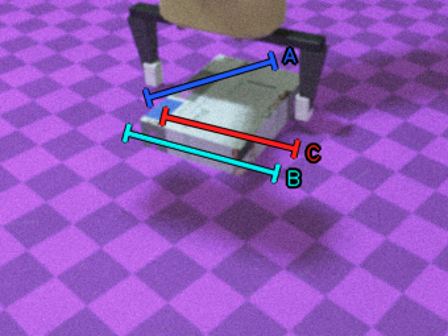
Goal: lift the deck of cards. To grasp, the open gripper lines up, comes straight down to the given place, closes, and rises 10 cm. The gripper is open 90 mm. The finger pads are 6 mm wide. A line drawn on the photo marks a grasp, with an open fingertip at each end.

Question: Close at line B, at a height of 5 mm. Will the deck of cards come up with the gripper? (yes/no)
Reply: yes
